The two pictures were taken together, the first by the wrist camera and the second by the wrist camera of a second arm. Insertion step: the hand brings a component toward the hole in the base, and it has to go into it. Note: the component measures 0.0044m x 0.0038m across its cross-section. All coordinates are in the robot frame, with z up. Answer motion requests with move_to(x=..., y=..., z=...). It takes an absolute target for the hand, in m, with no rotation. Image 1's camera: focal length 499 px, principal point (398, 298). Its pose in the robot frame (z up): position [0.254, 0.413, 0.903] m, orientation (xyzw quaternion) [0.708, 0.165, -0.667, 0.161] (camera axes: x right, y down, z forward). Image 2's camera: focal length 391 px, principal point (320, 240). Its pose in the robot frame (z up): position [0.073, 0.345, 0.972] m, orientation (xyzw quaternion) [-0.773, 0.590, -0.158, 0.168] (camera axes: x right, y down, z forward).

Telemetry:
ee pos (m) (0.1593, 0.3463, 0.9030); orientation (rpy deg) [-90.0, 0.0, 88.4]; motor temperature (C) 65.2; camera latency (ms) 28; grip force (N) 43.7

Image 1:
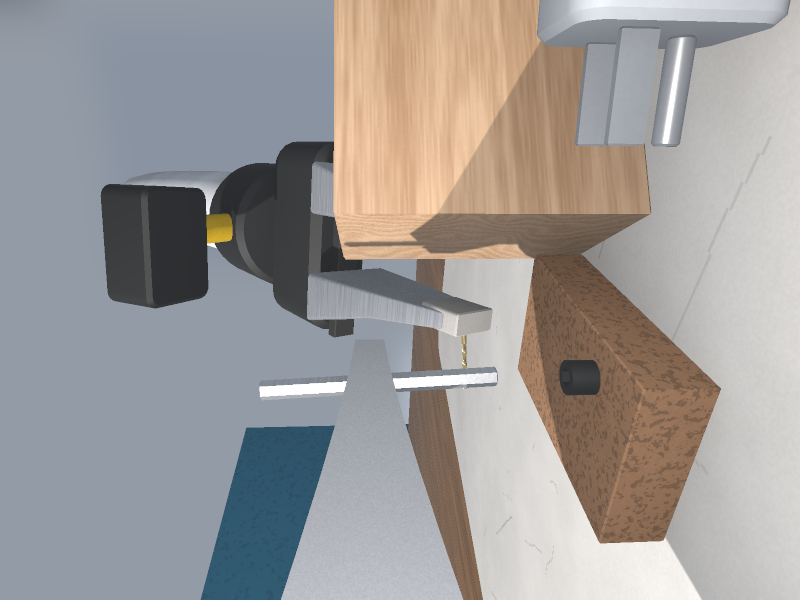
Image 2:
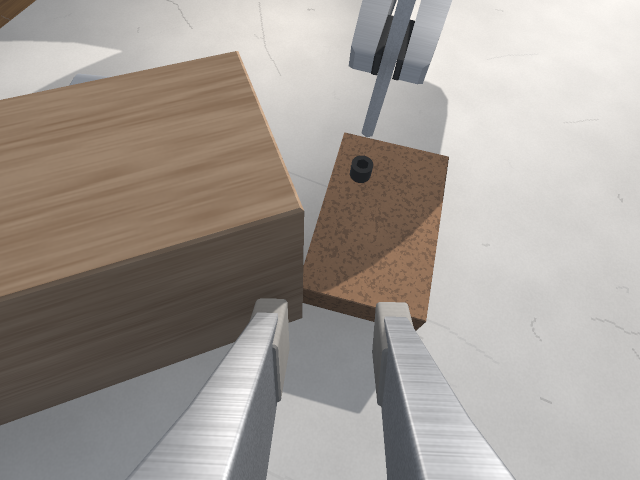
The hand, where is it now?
(0.1593, 0.3463, 0.9030)

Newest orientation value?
[-90.0, 0.0, 88.4]
